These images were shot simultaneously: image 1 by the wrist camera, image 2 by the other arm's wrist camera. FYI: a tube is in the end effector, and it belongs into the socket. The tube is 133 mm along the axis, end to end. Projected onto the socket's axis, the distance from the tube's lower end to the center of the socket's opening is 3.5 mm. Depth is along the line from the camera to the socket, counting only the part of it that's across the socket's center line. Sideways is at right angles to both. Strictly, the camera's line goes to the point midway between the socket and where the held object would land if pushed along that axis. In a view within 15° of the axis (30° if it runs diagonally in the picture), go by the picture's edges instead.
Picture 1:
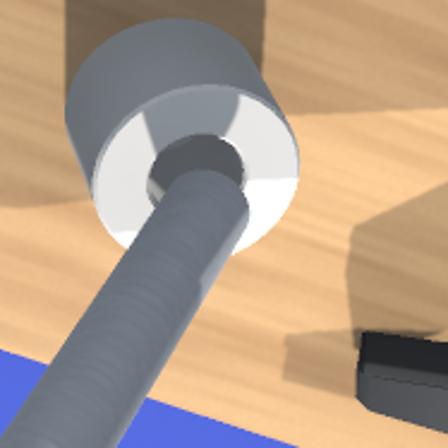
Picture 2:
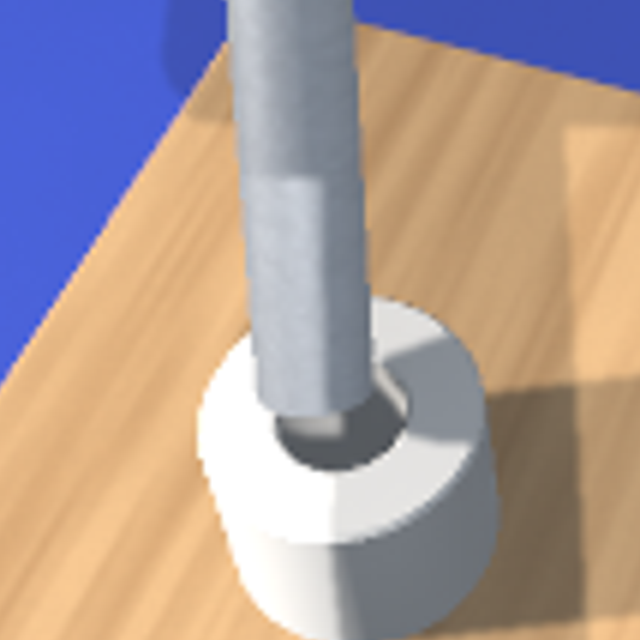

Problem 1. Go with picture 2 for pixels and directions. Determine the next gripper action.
Swing the tube's tail end 8.3° to the left and 27.9° toward the viewer, pivoting on its tip. Move the tube 1.5 mm to the right. Then guide it straight in.
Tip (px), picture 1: [207, 208]
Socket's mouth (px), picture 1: [196, 178]
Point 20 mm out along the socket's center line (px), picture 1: [247, 284]
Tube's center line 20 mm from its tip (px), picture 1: [149, 299]
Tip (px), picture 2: [315, 388]
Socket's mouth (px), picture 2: [341, 410]
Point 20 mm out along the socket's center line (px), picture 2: [303, 241]
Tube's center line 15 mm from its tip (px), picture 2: [302, 191]
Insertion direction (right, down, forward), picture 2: [0.05, 0.69, 0.72]
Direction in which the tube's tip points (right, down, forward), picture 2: [0.02, 0.95, 0.30]
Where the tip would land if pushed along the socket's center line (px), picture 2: [321, 415]
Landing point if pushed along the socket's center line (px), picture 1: [198, 190]
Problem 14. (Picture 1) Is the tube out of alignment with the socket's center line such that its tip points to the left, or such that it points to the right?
Right
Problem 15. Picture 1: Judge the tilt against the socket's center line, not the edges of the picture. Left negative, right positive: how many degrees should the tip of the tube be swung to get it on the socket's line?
-24.7°
